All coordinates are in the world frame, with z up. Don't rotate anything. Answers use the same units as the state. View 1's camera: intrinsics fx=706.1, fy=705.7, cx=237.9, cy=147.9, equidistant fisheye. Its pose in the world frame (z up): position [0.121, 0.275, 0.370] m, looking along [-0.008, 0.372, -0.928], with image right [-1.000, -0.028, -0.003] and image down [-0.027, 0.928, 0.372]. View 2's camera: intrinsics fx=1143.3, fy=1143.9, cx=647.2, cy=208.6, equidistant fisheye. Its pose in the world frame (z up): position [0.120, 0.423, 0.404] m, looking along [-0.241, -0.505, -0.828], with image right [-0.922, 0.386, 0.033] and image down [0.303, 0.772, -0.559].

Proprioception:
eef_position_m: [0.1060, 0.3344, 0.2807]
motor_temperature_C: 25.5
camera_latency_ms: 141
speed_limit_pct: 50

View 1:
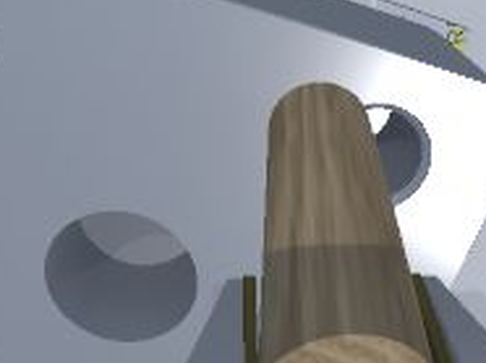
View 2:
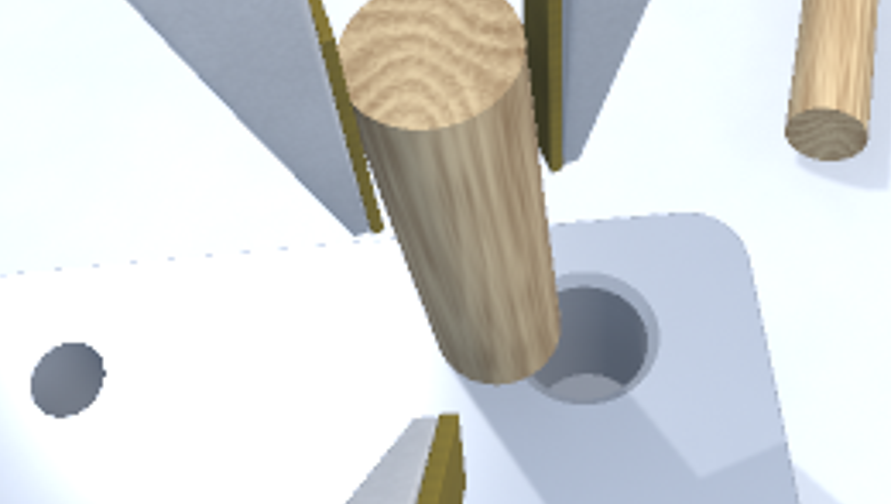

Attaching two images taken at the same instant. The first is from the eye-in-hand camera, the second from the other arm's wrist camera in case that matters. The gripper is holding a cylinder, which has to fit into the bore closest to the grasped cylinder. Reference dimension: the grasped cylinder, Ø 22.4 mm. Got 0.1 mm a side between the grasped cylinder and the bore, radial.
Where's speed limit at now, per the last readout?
50%

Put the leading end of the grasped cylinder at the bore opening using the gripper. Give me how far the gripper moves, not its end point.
[-0.0137, 0.0070, -0.0011]

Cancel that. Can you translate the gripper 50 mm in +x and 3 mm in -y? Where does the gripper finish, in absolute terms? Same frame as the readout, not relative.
[0.1560, 0.3314, 0.2807]
